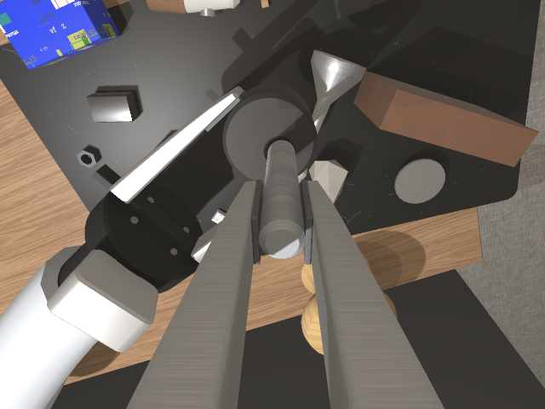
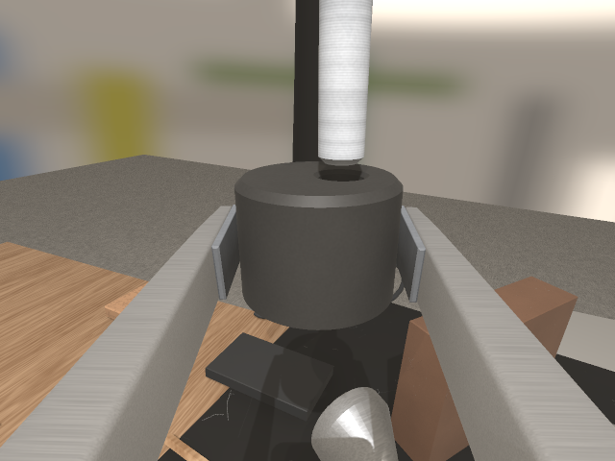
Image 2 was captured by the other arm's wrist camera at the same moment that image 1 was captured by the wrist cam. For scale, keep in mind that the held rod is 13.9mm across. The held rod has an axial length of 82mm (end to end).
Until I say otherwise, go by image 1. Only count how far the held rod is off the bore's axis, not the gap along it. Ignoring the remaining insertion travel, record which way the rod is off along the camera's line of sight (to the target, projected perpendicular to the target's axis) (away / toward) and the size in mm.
Toward, 1.0 mm
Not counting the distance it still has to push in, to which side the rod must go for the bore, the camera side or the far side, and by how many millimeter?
To the far side, 1.0 mm.
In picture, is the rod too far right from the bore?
Yes
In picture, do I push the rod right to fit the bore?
No
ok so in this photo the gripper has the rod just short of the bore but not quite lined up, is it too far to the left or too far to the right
too far to the right
